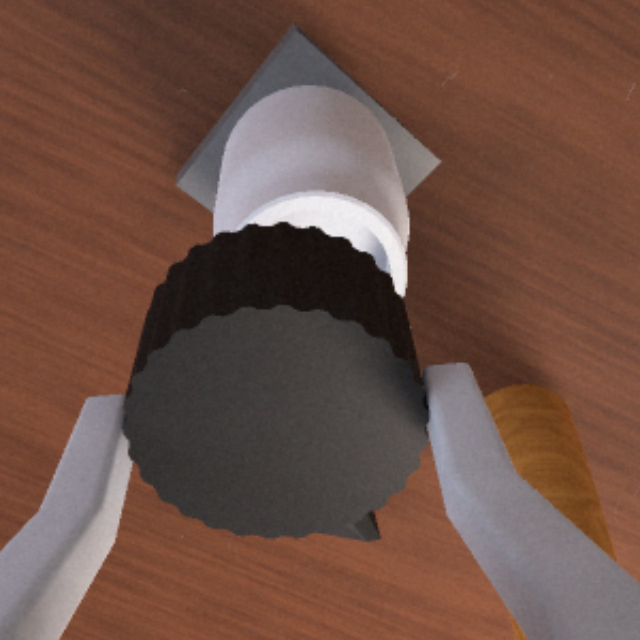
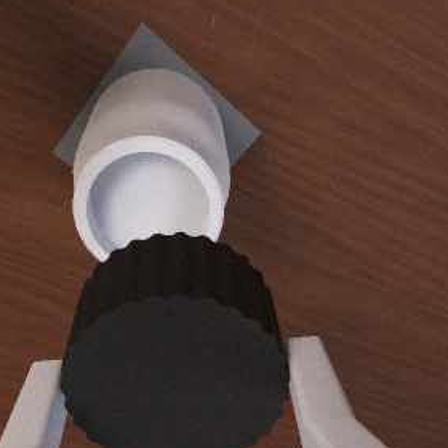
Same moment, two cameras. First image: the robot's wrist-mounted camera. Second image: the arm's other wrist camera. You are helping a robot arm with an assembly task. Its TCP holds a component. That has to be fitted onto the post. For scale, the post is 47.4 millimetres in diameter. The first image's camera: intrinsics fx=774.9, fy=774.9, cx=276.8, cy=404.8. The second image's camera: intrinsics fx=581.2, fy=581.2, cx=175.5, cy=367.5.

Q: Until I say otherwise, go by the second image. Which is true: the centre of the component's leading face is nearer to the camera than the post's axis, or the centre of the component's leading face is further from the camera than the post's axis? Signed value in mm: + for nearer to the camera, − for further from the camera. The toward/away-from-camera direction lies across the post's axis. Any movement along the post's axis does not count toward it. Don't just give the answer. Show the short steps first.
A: The second image: leading end at (175, 323), post at (148, 214)
The first image: leading end at (277, 343), post at (313, 281)
Let g be the gap along the axis, d the offset away from the second image's camera, and s the offset to the right in the second image
s ≈ 9.6 mm
In the second image it looks 26.8 mm out along the axis: 0.41 g + 0.91 d - 0.06 s = 26.8
In the first image it looks 11.6 mm out along the axis: 0.5 g - 0.86 d - 0.13 s = 11.6
Solving: g = 43.6 mm, d = 10.4 mm
So: -10.4
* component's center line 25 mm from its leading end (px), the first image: (276, 424)
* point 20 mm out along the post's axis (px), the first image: (316, 325)
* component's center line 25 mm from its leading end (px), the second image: (175, 384)
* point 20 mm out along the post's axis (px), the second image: (145, 244)
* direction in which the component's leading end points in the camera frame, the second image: [0.01, -0.63, 0.78]
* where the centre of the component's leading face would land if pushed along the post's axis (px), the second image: (176, 246)
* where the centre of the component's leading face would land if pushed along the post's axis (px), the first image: (278, 242)
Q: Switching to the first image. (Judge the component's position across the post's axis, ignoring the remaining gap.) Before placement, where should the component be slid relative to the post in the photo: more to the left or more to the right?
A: It should be slid more to the right.
